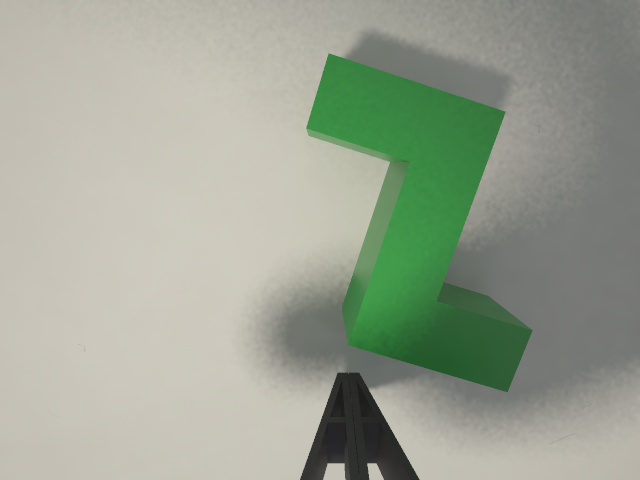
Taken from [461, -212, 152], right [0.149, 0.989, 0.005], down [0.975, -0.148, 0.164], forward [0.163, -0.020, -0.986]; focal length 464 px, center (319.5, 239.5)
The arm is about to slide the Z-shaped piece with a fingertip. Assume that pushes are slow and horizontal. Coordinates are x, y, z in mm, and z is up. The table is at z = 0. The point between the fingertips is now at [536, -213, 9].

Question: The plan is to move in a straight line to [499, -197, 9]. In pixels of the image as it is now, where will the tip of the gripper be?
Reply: [382, 275]

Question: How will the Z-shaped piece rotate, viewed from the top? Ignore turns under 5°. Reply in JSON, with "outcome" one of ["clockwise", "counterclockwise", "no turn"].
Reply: {"outcome": "no turn"}

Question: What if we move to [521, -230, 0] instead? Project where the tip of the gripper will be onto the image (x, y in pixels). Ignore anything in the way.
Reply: [292, 344]

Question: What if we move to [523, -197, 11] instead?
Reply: [391, 347]
